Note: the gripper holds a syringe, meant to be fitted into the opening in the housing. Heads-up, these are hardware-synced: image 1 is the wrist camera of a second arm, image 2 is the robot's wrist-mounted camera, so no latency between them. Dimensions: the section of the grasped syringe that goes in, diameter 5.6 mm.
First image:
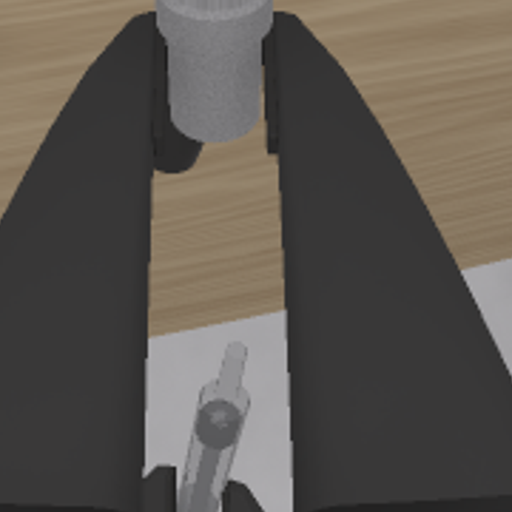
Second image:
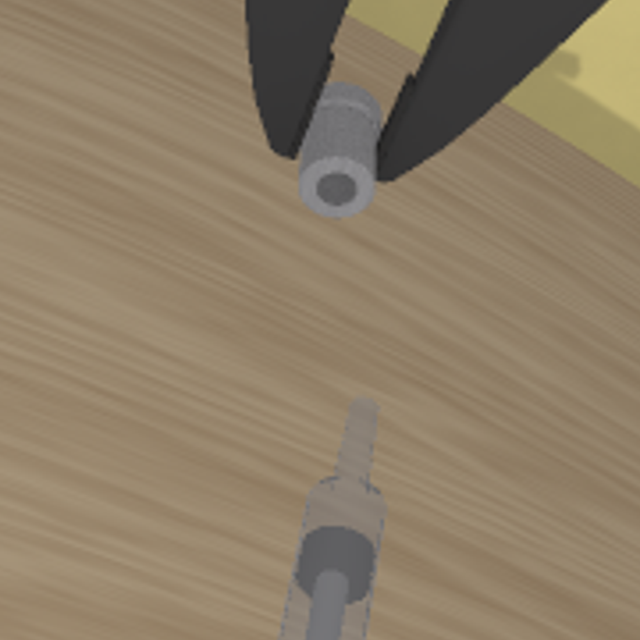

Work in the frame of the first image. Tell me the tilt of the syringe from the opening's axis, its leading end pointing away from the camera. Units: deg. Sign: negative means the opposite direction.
0.5
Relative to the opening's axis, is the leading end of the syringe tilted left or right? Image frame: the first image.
Right
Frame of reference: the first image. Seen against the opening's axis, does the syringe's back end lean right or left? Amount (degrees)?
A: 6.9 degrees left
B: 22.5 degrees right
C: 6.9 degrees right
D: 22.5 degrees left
A
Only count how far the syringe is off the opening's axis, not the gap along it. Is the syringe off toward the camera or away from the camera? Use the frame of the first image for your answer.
toward the camera
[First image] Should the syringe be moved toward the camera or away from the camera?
away from the camera
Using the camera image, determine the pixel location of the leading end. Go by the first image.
(237, 349)
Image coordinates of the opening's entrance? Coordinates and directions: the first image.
(215, 111)
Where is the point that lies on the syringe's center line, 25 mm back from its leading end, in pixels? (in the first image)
(223, 405)
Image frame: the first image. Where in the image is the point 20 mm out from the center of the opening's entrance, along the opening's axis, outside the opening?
(215, 188)
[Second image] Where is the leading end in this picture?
(364, 406)
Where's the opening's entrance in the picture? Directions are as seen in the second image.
(336, 189)
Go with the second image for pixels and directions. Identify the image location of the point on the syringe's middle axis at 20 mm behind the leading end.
(348, 493)
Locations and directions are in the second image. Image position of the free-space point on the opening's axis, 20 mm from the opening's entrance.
(334, 248)
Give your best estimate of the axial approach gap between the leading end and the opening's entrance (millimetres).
67.4
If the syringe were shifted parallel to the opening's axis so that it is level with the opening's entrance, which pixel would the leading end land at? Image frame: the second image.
(366, 173)
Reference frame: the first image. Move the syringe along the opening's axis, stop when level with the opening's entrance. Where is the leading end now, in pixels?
(241, 135)
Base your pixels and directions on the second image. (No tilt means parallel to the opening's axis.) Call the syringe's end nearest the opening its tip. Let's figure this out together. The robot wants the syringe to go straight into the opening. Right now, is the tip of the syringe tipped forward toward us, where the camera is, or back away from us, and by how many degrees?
Back away from us, 2.4 degrees.
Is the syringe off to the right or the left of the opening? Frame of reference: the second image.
It's off to the right.
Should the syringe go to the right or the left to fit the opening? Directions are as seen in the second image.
It should go to the left.
